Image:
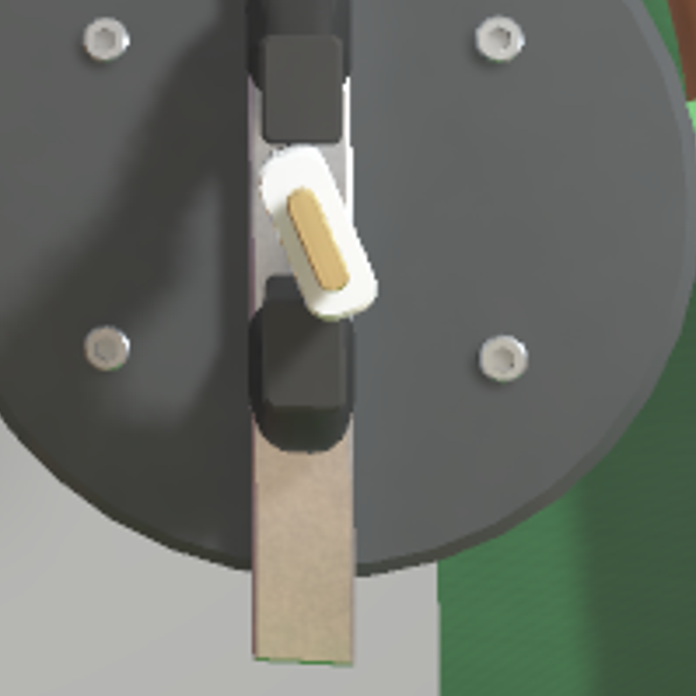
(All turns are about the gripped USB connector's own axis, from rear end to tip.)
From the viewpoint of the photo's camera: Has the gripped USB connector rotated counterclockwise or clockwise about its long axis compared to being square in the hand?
Counterclockwise
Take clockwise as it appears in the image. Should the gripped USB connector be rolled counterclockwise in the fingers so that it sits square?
No
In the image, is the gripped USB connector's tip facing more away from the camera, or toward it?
Toward
